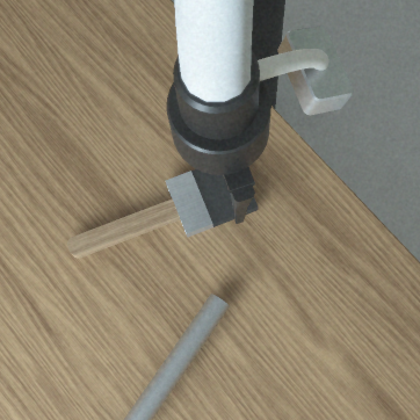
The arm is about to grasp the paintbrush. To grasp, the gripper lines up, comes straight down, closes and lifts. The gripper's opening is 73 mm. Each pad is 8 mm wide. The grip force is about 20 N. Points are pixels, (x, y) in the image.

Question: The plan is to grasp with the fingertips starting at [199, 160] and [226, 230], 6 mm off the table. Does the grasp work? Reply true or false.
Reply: true
